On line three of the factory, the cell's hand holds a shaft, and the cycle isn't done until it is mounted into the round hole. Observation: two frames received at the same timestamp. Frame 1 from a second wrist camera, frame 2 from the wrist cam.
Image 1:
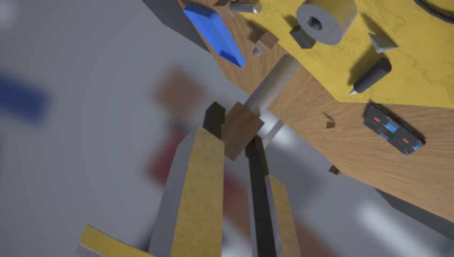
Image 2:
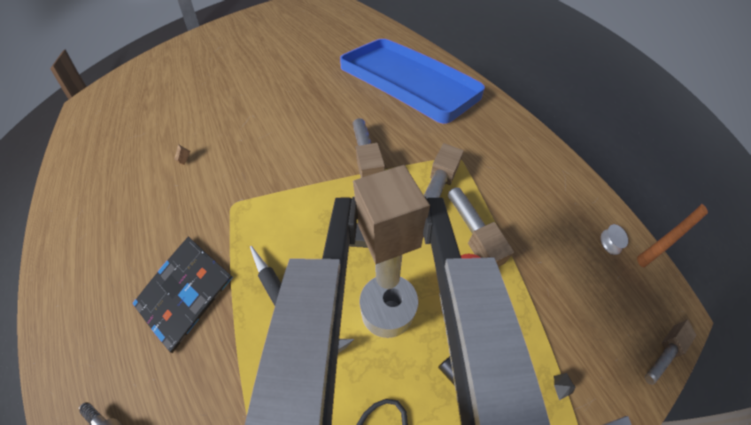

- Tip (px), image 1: (292, 59)
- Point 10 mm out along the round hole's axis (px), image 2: (393, 293)
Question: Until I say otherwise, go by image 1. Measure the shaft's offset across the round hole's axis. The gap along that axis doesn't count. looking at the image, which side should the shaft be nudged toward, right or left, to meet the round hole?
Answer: left
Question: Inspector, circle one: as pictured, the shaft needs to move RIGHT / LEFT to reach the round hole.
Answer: Left
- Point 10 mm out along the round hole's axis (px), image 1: (308, 30)
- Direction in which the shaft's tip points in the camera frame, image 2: [0.01, 0.57, 0.82]
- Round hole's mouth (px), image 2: (392, 297)
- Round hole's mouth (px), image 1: (314, 23)
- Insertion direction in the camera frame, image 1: [0.62, -0.78, -0.07]
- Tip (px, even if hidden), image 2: (388, 279)
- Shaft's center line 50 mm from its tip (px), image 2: (389, 243)
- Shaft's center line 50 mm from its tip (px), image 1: (256, 104)
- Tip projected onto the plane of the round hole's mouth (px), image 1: (317, 27)
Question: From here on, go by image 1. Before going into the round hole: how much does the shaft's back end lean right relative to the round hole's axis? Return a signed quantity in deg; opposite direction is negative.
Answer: 0
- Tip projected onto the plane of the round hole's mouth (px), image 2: (386, 298)
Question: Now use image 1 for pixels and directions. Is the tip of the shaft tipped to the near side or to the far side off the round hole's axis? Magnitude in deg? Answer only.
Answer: Near side, 2 degrees
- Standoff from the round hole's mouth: 43.3 mm
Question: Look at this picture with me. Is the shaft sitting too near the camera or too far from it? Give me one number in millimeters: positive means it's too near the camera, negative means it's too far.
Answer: -1.7 mm
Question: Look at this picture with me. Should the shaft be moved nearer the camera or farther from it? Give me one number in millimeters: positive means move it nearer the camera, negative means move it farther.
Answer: +1.7 mm
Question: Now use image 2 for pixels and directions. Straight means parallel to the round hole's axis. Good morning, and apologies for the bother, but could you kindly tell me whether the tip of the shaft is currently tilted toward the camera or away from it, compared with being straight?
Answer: Toward
